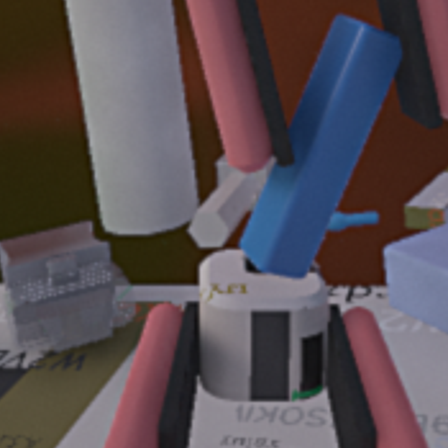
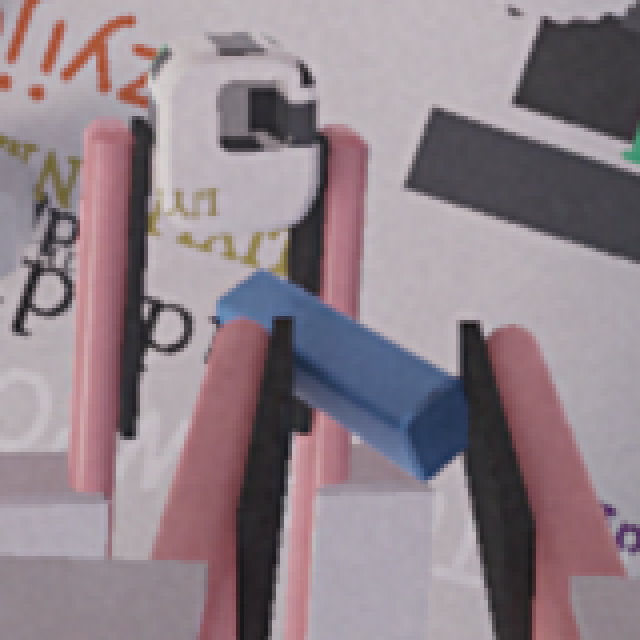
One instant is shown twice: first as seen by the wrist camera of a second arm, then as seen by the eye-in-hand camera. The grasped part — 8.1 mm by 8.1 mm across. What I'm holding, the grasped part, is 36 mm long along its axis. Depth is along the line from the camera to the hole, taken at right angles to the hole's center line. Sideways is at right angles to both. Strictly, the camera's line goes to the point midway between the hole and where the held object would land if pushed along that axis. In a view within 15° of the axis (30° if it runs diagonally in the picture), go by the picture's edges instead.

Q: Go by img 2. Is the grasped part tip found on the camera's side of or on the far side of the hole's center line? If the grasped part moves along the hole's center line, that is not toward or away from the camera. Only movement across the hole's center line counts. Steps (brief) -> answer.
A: Img 2: tip at (248, 309), hole at (254, 116)
Img 1: tip at (270, 264), hole at (270, 263)
Let g be the gap along the axis, d the offset away from img 2's camera, and s the offset to the right in img 2
s ≈ -12.2 mm
In img 2 it looks 17.4 mm out along the axis: 0.27 g + 0.95 d + 0.15 s = 17.4
In img 1 it looks -0.1 mm out along the axis: 0.93 g - 0.29 d + 0.2 s = -0.1
Solving: g = 8.1 mm, d = 17.9 mm
Answer: Far side
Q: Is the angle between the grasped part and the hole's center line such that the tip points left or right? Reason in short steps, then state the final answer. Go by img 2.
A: Tip at (248, 309)
30 mm back along its center line: (406, 408)
If it were straight, that would be at (300, 425)
The difference has a component of 99.8 px right
At about 10.47 px/mm, that's 99.8 / 10.47 = 9.5 mm
Its back end leans asin(9.5 / 30) = 18° that way, so its tip points left
Answer: Left
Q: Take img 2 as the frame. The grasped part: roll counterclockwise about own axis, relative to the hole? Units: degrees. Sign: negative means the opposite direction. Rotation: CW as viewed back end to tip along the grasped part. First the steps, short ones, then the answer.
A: Across its tip, its midline runs from (225, 326) to (271, 291)
Matched to the hole, that would run from (222, 315) to (274, 303)
So it's rolled about 24° counterclockwise
Answer: 24
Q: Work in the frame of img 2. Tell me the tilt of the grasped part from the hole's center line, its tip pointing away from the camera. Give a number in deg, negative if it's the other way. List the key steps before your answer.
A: Tip at (248, 309)
30 mm back along its center line: (406, 408)
If it were straight, that would be at (300, 425)
The difference has a component of 54.1 px away from the camera
At about 9.57 px/mm, that's 54.1 / 9.57 = 5.7 mm
Its back end leans asin(5.7 / 30) = 11° that way, so its tip points towards the camera
Answer: -11
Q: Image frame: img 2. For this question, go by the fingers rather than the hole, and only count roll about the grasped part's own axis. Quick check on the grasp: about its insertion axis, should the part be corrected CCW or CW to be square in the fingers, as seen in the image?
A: CW
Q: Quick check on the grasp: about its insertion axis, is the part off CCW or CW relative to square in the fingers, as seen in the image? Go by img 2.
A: CCW
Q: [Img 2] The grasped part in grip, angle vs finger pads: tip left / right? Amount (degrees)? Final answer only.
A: Left, 36°
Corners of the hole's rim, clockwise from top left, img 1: (241, 253), (294, 253), (301, 273), (244, 274)
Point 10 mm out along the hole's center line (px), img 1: (271, 205)
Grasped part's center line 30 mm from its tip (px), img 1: (356, 65)
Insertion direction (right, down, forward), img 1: [-0.01, 0.99, 0.14]
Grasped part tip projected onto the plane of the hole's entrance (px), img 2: (238, 285)
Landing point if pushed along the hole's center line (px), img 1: (269, 319)
